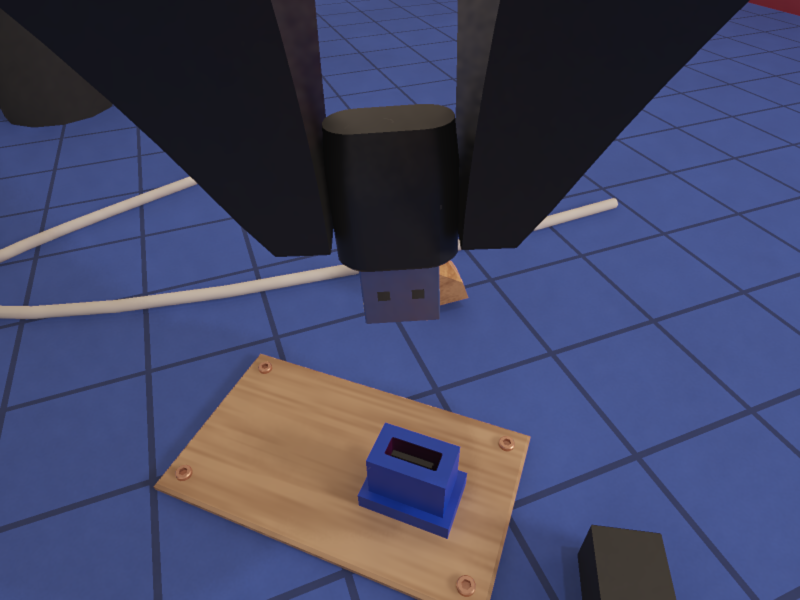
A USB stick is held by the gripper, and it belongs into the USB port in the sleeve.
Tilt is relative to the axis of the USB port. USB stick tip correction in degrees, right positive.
-3

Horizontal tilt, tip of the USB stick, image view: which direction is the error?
Right

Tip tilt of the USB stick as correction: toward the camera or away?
As correction, the tip should be tilted 2° away from the camera.

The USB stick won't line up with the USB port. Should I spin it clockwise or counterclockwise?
Spin it 23° clockwise.

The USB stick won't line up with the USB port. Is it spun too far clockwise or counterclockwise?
It's spun 23° too far counterclockwise.

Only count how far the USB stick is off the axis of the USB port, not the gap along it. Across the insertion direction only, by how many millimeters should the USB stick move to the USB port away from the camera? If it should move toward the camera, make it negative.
+3.3 mm

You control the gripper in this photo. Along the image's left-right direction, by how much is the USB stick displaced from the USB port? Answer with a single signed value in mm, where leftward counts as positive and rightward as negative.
+2.0 mm
